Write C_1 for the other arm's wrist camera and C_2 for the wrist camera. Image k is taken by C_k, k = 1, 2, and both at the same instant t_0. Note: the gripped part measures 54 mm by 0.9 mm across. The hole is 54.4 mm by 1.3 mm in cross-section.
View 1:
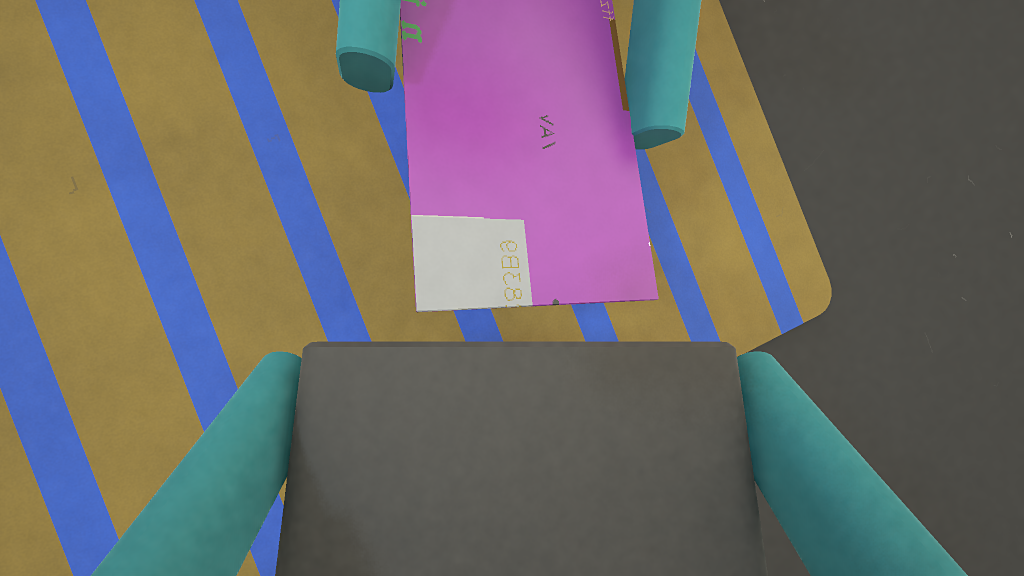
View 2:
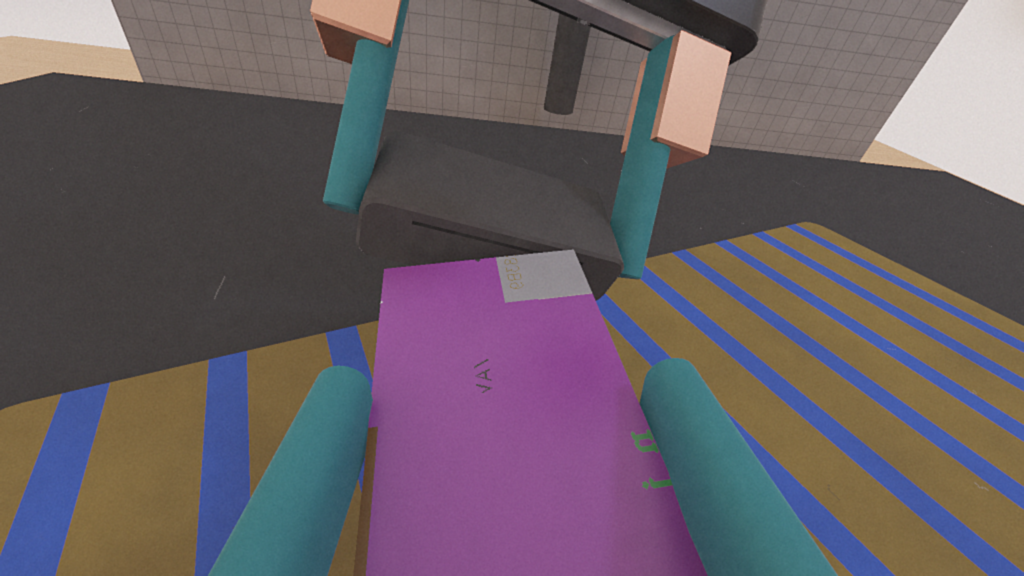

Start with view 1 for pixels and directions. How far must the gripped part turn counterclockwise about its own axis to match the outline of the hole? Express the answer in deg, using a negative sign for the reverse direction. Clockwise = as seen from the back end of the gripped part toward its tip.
-20
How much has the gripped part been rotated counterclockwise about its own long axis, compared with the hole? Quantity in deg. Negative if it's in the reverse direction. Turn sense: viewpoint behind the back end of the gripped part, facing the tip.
20
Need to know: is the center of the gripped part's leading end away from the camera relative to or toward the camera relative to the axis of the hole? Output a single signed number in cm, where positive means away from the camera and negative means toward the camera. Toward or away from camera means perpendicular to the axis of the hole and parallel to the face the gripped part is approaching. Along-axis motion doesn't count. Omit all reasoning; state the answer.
0.14
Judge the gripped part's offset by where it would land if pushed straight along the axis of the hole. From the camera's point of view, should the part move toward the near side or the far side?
Toward the near side.
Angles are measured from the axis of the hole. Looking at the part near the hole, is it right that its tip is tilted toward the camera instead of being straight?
No
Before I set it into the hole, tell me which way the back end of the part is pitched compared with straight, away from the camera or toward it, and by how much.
Toward the camera by 5°
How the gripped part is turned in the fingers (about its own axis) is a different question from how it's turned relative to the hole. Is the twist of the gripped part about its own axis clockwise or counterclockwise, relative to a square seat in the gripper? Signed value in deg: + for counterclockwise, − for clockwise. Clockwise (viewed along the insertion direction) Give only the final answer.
1
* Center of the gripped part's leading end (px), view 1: x=550, y=305
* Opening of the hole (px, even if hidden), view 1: x=519, y=343
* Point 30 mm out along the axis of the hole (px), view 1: x=518, y=203
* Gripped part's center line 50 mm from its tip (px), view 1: x=526, y=83
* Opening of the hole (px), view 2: x=502, y=244
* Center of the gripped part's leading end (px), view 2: x=481, y=259
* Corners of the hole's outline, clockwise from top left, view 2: x=416, y=221, x=581, y=262, x=579, y=264, x=415, y=225
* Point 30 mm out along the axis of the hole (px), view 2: x=506, y=324
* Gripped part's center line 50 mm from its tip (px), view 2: x=507, y=424
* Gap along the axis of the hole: 0.78 cm
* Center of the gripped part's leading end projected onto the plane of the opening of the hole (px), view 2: x=481, y=241
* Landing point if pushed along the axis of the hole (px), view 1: x=552, y=344
